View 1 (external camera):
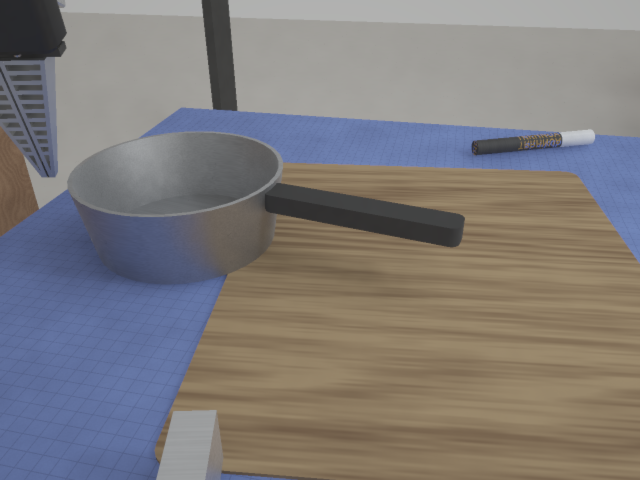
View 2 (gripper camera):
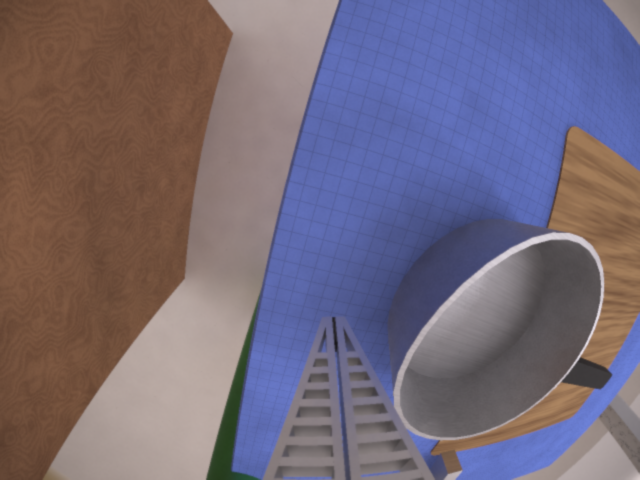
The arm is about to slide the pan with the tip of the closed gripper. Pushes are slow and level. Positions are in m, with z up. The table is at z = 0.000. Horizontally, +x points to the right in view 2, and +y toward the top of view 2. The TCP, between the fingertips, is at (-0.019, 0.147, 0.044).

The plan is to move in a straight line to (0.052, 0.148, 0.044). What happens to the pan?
It slides, and turns clockwise by about 10° (seen from above).

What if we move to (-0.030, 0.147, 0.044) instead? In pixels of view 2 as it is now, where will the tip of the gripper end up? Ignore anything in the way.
(309, 322)

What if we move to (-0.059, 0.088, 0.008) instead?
(270, 359)

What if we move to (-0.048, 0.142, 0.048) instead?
(274, 334)

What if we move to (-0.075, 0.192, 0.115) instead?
(117, 331)

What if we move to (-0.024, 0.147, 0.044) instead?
(323, 322)

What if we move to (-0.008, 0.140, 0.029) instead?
(351, 315)
